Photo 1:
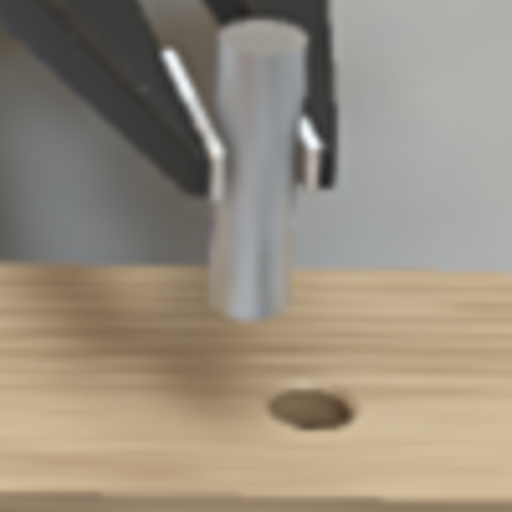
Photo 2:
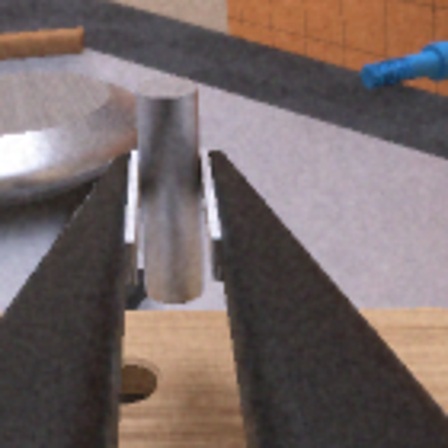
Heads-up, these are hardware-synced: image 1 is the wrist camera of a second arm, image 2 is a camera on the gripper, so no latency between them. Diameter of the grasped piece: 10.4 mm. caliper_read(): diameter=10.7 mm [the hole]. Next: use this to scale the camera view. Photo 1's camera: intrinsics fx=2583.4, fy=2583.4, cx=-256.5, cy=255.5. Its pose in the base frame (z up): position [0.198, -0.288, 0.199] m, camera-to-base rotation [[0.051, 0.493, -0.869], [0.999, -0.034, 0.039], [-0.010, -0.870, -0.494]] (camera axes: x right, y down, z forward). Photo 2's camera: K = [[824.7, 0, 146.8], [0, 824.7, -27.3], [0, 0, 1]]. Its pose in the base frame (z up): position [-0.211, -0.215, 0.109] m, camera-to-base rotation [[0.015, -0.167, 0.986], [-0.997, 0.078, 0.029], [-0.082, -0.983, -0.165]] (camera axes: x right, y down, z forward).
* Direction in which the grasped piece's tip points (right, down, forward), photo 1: [0.05, 0.88, 0.47]
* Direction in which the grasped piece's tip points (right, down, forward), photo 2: [0.05, 0.98, 0.19]
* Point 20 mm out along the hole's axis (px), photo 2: [116, 274]
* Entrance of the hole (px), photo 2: [126, 379]

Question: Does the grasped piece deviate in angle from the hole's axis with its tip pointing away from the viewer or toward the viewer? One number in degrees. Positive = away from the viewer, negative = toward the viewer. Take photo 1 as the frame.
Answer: -1

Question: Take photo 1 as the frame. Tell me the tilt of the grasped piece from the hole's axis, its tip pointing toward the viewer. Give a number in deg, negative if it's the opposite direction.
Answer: 1

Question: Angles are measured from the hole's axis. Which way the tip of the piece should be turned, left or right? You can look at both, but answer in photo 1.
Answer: It should be turned to the left.

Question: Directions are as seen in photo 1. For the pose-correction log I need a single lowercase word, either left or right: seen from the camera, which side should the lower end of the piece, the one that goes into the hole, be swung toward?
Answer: left
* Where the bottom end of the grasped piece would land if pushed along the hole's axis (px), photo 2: [182, 373]
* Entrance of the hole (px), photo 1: [311, 404]
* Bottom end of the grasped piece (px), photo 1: [249, 299]

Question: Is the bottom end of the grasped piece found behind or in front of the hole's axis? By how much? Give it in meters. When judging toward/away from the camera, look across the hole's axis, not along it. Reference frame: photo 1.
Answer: In front, 0.0034 m
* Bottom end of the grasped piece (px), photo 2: [175, 286]
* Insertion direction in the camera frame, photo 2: [0.08, 0.98, 0.17]
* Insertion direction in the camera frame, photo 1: [0.01, 0.87, 0.49]
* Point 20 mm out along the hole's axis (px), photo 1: [326, 271]
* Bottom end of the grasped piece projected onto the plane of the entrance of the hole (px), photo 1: [238, 409]
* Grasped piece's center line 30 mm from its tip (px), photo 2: [167, 121]
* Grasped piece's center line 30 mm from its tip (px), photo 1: [260, 83]
